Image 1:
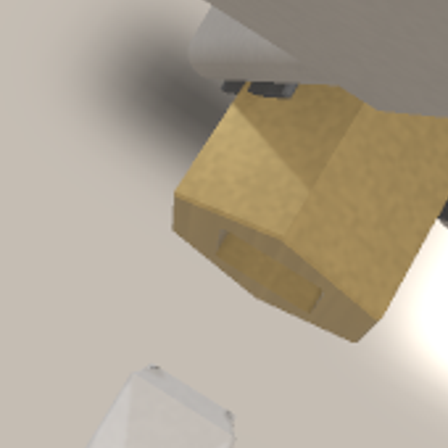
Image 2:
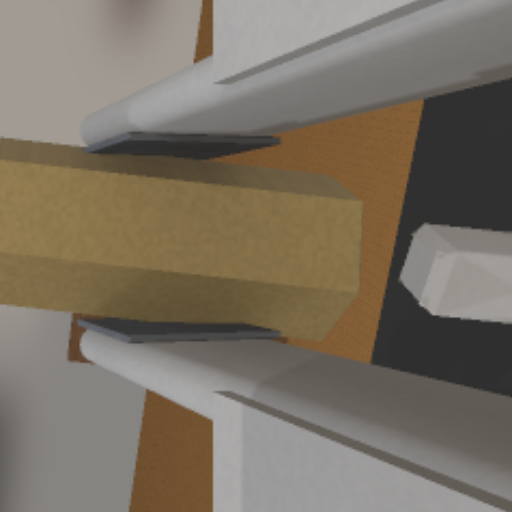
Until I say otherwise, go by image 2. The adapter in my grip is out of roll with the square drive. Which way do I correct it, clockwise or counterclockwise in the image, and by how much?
Clockwise, by 2°.
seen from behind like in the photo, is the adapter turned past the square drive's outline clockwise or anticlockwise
anticlockwise
